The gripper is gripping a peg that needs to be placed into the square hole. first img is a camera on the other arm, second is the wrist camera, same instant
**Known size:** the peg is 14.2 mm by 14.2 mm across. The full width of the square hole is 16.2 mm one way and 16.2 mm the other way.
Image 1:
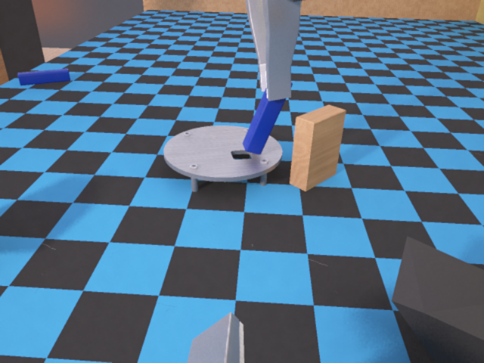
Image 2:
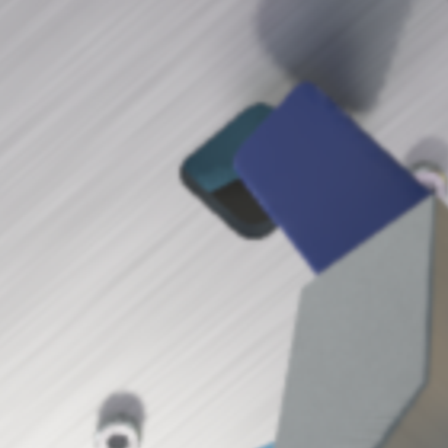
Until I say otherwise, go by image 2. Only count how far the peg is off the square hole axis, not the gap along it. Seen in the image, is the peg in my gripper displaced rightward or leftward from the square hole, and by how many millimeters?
Rightward, 5.7 mm
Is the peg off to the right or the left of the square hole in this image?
The right
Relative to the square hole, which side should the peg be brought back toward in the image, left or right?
Left
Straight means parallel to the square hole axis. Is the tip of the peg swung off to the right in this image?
No.
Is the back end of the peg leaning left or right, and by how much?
Right, 16°
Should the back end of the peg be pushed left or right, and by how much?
Left, 16°
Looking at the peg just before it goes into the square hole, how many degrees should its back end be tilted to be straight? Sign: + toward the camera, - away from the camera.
-12°
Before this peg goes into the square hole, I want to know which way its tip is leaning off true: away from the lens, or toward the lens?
Away from the lens
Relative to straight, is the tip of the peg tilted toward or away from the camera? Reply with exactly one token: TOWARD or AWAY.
AWAY
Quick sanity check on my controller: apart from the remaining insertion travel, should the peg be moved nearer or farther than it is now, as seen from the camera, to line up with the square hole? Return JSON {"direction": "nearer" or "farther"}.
{"direction": "farther"}
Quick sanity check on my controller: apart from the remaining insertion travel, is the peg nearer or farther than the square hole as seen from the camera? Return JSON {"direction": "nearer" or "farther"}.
{"direction": "nearer"}
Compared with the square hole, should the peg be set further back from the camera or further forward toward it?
Further back
